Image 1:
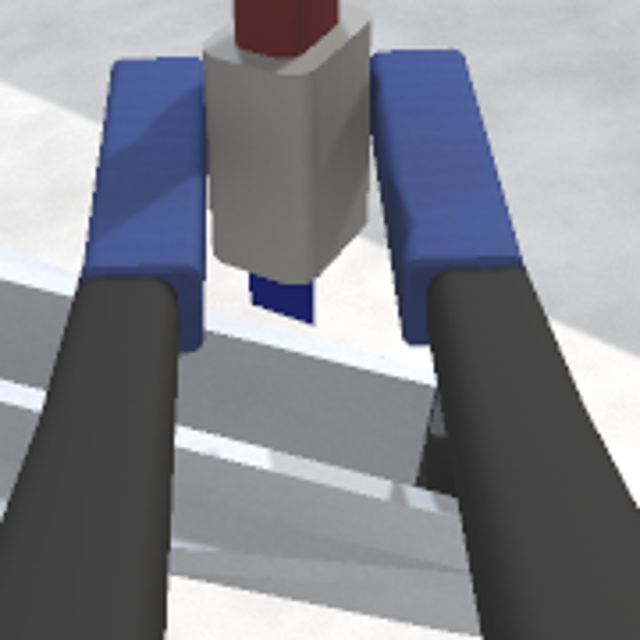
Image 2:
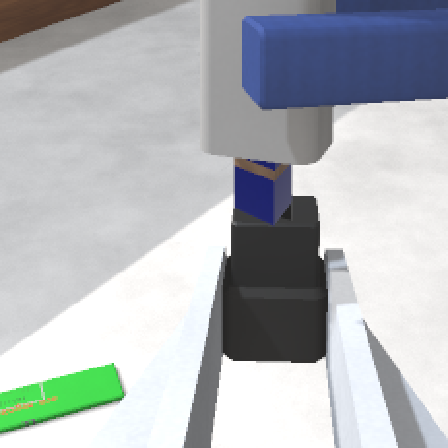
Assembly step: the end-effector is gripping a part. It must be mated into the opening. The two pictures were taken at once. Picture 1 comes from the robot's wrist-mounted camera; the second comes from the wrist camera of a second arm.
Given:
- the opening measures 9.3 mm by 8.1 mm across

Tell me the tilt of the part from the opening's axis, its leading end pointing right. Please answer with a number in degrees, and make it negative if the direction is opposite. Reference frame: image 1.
0

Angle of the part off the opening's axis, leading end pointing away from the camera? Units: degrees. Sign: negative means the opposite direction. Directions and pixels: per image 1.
0

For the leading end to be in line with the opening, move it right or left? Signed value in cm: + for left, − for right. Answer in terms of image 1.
-2.31

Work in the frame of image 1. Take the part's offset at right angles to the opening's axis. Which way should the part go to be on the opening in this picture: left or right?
right

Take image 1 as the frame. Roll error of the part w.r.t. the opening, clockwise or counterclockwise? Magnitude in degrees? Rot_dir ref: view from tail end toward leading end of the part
clockwise, 17°

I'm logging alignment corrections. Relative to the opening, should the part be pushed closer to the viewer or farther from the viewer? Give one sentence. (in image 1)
It should be pushed closer to the viewer.

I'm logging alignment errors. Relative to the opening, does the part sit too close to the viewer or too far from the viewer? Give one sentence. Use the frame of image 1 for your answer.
It sits too far from the viewer.
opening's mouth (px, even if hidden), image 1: [491, 401]
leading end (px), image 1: [293, 304]
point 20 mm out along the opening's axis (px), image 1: [500, 260]
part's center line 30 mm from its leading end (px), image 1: [288, 80]
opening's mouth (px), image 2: [275, 208]
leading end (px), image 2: [266, 212]
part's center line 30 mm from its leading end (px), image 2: [268, 5]
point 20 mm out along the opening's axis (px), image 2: [277, 95]
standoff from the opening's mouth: 0.91 cm
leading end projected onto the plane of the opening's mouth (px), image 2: [265, 272]
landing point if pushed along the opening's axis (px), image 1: [294, 365]
